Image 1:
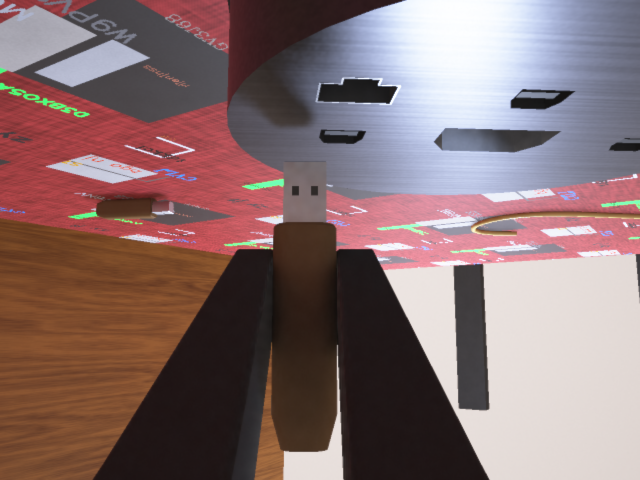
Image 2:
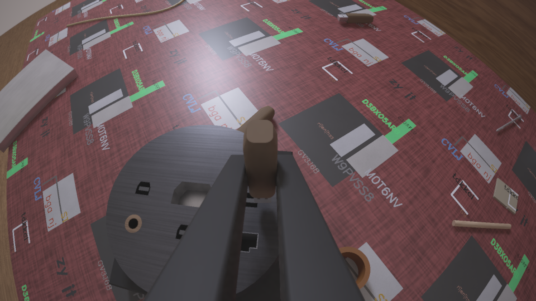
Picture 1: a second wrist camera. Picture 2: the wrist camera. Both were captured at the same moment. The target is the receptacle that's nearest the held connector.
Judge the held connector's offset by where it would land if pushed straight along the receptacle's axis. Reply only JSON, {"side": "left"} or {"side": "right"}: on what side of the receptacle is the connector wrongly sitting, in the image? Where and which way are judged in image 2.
{"side": "right"}

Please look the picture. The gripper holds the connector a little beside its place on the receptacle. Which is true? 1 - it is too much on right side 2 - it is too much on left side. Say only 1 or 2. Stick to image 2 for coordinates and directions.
1

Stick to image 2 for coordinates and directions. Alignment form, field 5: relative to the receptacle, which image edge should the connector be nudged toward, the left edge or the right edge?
Left edge

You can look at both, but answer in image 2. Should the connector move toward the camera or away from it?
away

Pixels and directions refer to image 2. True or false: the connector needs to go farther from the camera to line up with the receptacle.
True
